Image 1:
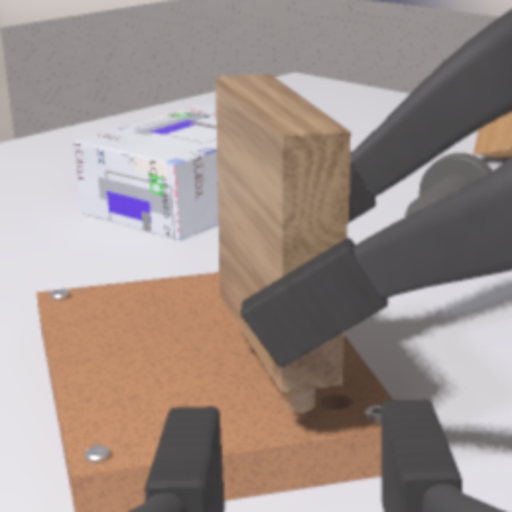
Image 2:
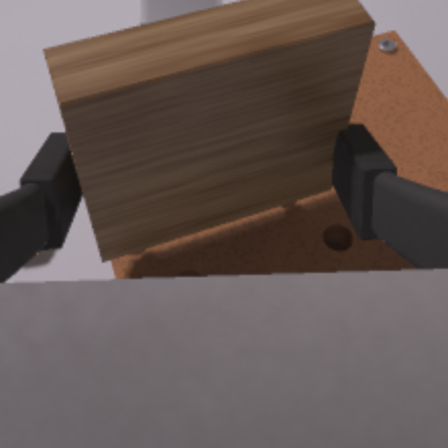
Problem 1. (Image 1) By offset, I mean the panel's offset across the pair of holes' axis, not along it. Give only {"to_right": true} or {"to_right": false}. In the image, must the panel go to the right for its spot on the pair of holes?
{"to_right": true}
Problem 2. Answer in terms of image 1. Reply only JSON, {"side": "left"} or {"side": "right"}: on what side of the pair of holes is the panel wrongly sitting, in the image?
{"side": "left"}
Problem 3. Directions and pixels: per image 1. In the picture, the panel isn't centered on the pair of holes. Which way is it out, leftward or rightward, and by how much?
Leftward, 8 mm
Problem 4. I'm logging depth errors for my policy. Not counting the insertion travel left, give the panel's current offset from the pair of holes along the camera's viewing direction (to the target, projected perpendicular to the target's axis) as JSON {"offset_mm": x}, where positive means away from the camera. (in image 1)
{"offset_mm": -11}
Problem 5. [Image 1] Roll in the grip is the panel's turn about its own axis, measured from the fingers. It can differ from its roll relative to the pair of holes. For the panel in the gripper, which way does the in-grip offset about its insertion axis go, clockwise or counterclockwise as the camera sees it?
counterclockwise
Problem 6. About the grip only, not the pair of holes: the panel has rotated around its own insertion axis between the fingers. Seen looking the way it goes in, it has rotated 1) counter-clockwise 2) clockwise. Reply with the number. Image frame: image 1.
1
